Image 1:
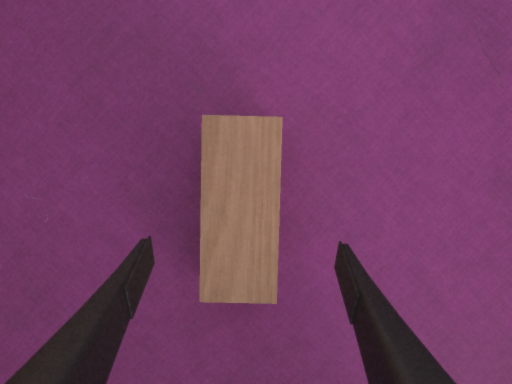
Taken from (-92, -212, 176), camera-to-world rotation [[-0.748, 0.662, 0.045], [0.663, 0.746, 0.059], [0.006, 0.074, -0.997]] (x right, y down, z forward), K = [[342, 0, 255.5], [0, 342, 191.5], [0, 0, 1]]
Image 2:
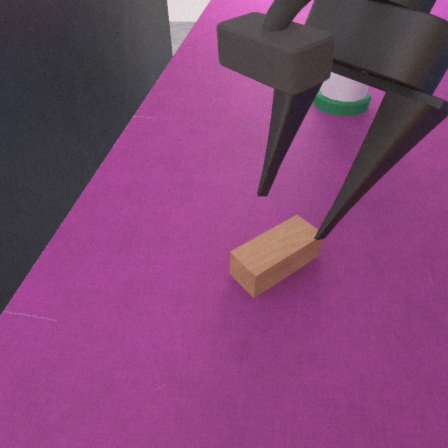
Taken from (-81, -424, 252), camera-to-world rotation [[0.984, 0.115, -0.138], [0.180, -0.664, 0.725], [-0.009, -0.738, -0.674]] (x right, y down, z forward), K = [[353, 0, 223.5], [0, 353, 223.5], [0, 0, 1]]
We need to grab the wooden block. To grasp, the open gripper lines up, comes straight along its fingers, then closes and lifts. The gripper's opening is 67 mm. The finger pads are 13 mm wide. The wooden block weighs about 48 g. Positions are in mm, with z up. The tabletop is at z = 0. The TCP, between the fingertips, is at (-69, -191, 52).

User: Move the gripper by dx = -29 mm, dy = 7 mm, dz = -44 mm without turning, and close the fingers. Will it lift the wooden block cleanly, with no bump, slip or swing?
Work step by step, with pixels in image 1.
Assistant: Open fingertips: (233, 199) and (369, 202)
Their height above the table: 8 mm
Way in: a finger hits the wooden block at (229, 240).
Answer: No

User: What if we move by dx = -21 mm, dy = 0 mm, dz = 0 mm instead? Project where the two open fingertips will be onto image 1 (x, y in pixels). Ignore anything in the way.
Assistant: (195, 211) and (379, 216)

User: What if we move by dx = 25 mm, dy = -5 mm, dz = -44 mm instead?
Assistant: (134, 253) and (269, 256)

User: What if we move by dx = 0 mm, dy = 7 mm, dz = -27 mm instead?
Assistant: (182, 247) and (332, 250)

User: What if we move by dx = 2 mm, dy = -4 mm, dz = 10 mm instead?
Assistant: (133, 251) and (331, 256)

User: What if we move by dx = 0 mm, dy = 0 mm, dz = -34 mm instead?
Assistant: (174, 231) and (318, 235)

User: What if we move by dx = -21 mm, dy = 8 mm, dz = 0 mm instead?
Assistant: (211, 228) and (395, 233)

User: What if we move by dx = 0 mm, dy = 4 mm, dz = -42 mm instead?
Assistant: (184, 234) and (321, 238)
